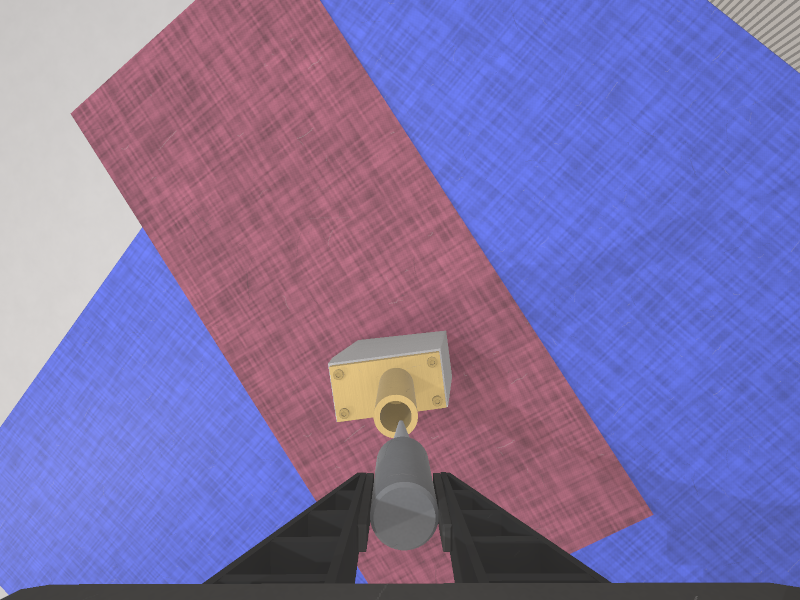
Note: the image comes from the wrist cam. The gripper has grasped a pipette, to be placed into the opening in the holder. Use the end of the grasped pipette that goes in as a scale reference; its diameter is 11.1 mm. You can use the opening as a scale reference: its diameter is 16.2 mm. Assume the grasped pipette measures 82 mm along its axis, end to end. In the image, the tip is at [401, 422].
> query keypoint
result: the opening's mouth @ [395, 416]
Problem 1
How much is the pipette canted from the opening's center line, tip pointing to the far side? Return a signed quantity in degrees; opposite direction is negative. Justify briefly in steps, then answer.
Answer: If it were straight, the pipette would be seen about 20° from end-on
It's seen about 17° from end-on
Its tail end leans 20 - 17 = 3° to the near side, so its tip points to the far side
=> +3

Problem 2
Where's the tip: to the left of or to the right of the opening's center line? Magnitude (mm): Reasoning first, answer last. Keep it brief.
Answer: Tip at [401, 422], opening at [395, 416]
Gap along the axis ≈ 17.8 mm
Pushed straight in, it lands at [400, 409]
Its miss has a component of 5.0 px right
Scale that way ≈ 1.97 px/mm
Offset = 5.0 / 1.97 = 2.5 mm
=> 2.5 mm right

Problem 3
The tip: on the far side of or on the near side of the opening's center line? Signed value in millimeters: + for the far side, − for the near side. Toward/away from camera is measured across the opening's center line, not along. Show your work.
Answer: Tip at [401, 422], opening at [395, 416]
Gap along the axis ≈ 17.8 mm
Pushed straight in, it lands at [400, 409]
Its miss has a component of 6.6 px to the near side
Scale that way ≈ 1.93 px/mm
Offset = 6.6 / 1.93 = 3.4 mm
=> -3.4

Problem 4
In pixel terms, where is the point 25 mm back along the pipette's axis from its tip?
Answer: [401, 441]

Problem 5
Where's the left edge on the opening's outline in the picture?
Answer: [379, 416]

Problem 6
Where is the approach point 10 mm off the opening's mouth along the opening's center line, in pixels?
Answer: [395, 423]

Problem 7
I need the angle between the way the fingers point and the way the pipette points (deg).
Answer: 1

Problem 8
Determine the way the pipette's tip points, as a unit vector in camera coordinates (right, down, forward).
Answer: [-0.01, -0.01, 1.00]

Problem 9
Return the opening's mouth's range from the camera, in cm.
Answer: 21.6 cm

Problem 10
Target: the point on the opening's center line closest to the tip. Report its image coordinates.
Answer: [395, 429]

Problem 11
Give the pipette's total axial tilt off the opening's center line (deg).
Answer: 3

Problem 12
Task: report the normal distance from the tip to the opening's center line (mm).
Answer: 4.3
